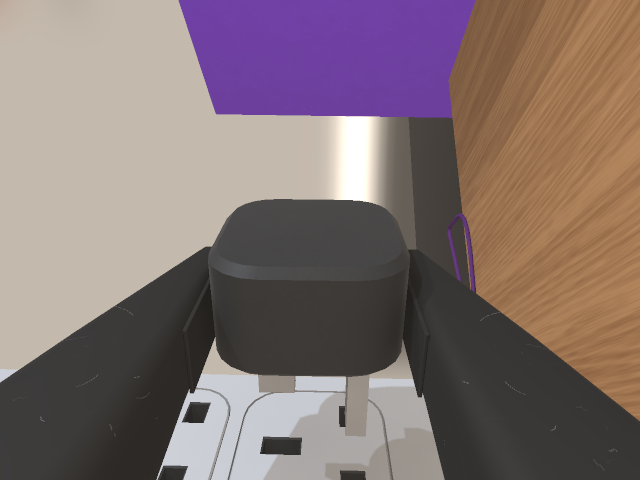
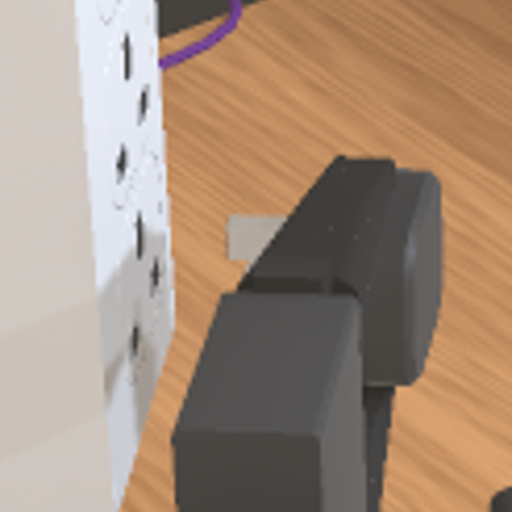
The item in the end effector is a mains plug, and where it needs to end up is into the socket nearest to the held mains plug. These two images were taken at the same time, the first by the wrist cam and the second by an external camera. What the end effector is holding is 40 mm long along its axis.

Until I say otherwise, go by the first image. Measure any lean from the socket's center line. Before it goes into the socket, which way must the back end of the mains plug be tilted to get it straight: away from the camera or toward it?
The back end must be tilted 4° away from the camera.
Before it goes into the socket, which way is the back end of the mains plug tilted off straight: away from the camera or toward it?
The back end is tilted 4° toward the camera.
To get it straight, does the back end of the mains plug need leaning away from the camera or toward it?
Away from the camera
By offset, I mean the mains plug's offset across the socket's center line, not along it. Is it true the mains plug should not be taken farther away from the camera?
No
